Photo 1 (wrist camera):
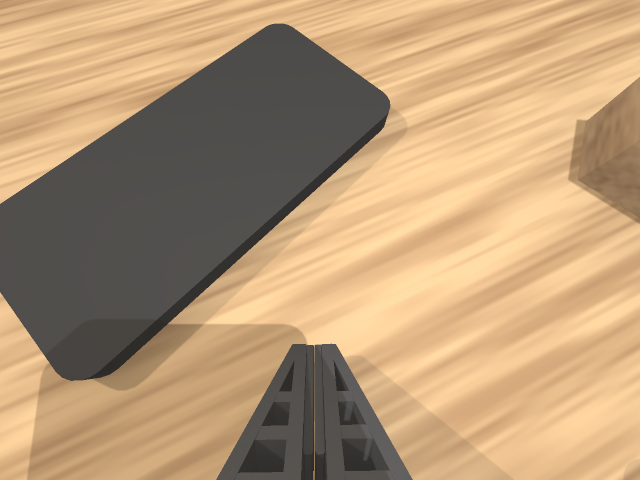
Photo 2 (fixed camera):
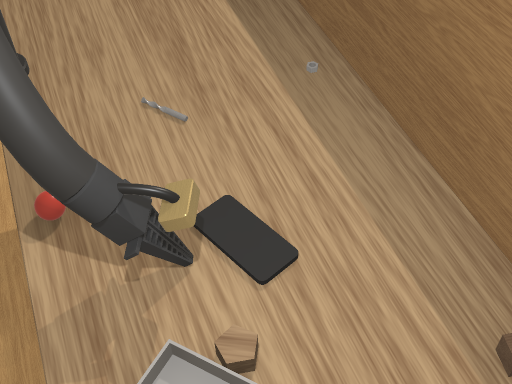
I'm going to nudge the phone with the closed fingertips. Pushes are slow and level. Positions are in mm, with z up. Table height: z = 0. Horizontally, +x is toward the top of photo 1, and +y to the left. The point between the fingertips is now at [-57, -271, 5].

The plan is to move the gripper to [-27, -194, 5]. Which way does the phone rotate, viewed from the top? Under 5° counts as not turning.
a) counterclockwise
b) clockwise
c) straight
b
